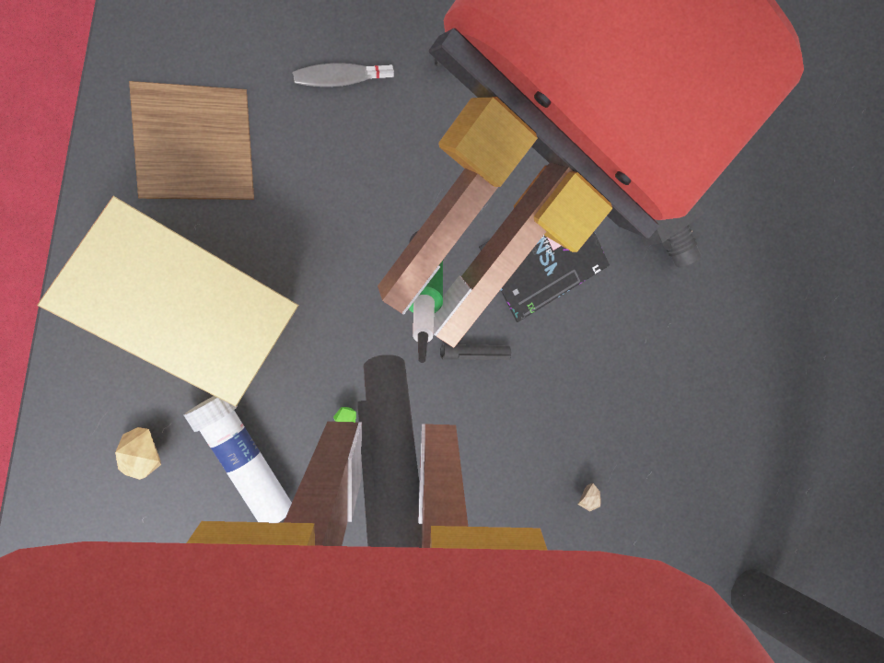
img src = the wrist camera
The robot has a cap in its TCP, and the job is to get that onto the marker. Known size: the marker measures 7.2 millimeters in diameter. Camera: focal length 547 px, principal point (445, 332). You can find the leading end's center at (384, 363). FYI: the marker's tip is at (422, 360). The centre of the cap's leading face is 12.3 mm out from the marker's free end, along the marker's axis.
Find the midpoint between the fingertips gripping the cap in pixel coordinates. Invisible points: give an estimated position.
(391, 451)

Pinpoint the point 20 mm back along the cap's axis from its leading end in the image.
(391, 433)

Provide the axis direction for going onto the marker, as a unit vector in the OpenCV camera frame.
[-0.01, -0.68, 0.74]

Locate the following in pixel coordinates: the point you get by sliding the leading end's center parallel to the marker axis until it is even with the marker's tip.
(387, 333)

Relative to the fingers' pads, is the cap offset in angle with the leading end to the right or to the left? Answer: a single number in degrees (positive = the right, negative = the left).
-9

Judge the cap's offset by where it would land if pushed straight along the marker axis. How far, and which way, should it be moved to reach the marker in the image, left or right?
11 mm right

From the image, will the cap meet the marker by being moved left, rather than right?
No

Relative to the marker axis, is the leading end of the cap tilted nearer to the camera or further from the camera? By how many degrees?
18° nearer

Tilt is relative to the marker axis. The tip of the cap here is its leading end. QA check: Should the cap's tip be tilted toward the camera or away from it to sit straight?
The tip should be tilted 18° away from the camera.

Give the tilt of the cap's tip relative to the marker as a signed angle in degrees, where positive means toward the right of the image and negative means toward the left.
-10°

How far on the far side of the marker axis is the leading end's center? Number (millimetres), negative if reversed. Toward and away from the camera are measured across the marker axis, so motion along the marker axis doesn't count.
-10

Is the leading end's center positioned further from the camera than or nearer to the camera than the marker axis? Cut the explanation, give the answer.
nearer

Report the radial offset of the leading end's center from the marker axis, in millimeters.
15
